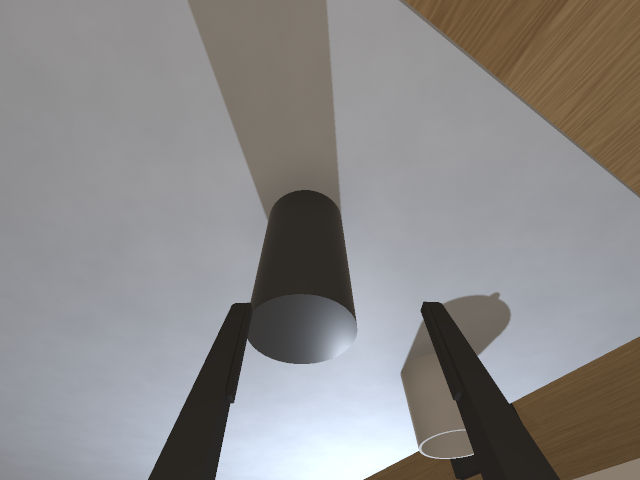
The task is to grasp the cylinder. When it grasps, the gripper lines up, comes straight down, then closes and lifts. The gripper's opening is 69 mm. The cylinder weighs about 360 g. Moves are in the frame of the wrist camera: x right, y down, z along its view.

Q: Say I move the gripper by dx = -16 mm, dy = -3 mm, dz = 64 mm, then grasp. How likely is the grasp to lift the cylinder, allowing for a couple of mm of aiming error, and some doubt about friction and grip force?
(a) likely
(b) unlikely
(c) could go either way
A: c

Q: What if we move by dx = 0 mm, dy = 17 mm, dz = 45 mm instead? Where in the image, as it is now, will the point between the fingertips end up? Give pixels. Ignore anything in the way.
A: (332, 318)

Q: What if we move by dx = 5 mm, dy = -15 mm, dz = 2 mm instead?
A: (348, 268)

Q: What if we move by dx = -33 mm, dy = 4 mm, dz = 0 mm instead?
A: (256, 316)

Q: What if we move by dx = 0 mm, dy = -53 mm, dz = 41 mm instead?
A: (333, 191)
